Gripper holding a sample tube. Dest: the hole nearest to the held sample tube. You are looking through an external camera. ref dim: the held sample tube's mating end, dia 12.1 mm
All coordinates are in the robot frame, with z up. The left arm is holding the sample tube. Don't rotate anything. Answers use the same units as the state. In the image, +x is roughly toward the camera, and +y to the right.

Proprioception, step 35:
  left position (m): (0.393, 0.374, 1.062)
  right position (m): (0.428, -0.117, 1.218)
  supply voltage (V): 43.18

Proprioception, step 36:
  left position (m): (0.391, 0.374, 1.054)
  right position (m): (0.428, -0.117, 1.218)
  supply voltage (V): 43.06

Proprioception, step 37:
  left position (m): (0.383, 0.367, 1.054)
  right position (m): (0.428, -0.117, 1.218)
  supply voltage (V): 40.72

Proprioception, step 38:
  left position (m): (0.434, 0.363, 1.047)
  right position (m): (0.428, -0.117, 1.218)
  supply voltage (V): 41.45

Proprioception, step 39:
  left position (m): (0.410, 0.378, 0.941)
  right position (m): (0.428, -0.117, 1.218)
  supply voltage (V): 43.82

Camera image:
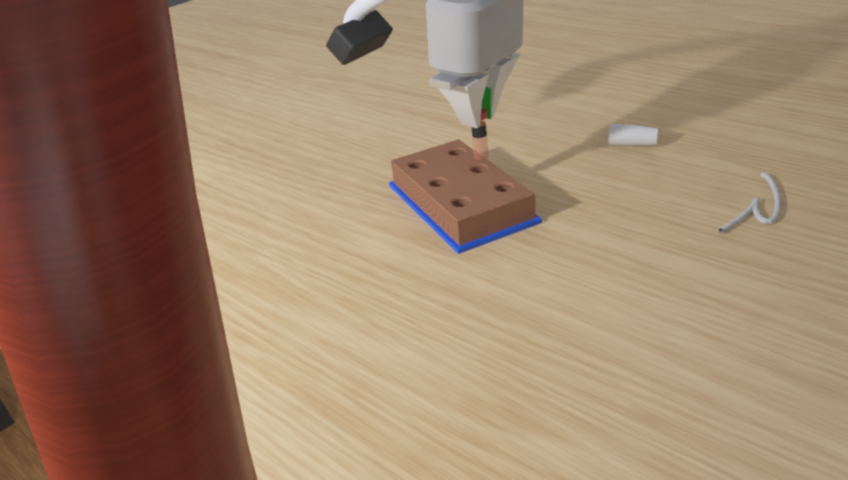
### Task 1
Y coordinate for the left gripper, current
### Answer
0.378 m
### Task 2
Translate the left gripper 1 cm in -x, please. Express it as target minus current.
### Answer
(-0.010, 0.000, 0.000)
